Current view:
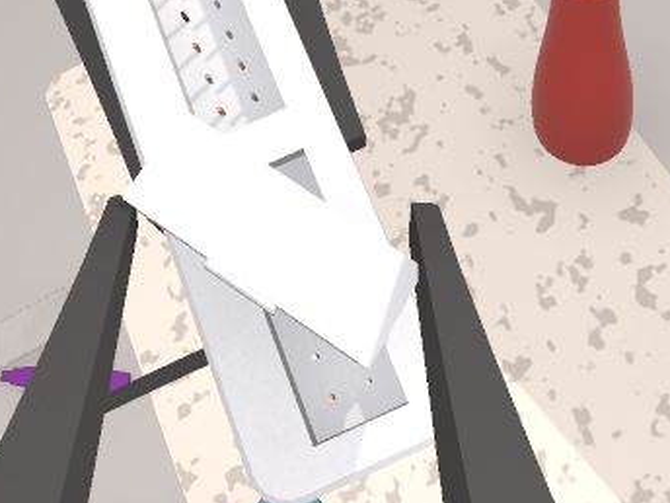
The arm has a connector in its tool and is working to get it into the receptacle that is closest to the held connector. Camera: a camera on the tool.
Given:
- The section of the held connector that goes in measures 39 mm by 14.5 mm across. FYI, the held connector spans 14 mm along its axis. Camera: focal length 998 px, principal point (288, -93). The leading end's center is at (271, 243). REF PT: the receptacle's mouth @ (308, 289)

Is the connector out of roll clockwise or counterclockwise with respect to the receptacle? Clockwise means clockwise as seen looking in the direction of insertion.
counterclockwise

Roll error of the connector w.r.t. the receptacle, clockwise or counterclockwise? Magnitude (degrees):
35° counterclockwise

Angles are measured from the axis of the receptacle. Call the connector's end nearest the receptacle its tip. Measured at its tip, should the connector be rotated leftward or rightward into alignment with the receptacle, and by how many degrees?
Rightward, 9°

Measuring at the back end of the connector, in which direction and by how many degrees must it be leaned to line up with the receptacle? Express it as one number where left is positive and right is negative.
+9°

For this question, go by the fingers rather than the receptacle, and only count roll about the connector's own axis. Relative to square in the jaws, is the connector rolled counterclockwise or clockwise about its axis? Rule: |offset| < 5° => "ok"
clockwise

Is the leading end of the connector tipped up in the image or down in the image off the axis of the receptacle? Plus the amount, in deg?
1° down

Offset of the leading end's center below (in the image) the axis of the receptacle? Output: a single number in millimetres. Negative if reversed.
-6

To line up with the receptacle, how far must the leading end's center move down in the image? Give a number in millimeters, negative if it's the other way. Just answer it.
+6

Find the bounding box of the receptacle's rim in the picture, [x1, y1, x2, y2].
[216, 147, 409, 447]

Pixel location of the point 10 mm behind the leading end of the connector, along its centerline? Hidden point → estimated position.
(271, 236)

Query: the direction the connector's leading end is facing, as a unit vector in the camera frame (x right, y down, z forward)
[-0.02, 0.41, 0.91]

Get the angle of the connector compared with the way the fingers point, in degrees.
47

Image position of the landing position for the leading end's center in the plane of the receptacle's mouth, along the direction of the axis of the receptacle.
(274, 244)

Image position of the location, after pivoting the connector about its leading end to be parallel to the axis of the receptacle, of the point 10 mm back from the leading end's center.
(261, 238)
